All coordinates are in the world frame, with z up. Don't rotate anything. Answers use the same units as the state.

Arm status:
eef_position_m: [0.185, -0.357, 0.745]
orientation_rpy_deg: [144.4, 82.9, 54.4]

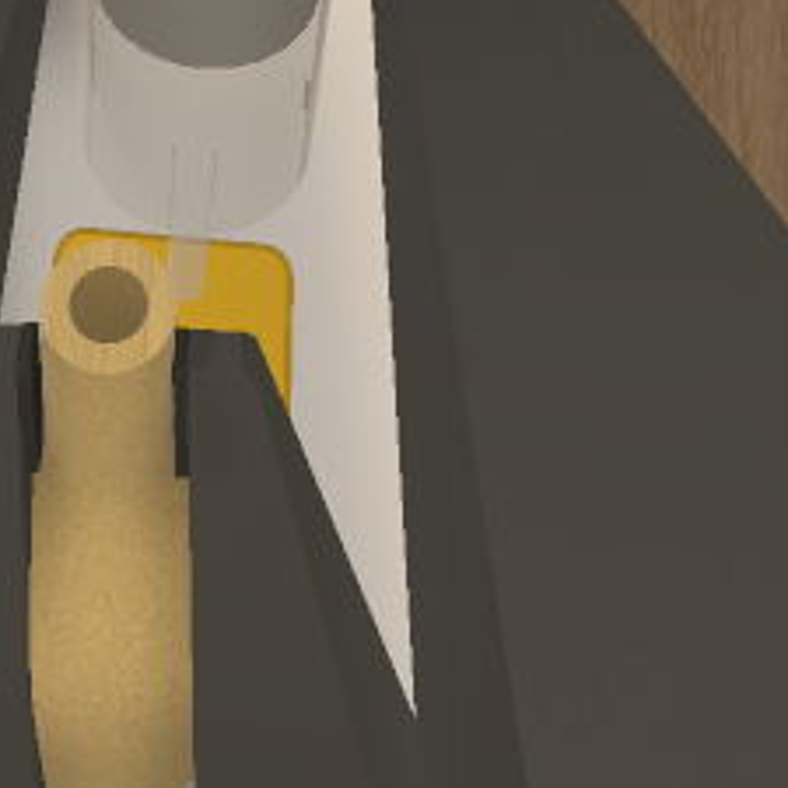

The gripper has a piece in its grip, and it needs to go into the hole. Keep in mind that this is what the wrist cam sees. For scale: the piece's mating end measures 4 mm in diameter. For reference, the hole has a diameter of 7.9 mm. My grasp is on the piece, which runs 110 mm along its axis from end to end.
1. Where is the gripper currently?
[0.185, -0.357, 0.745]
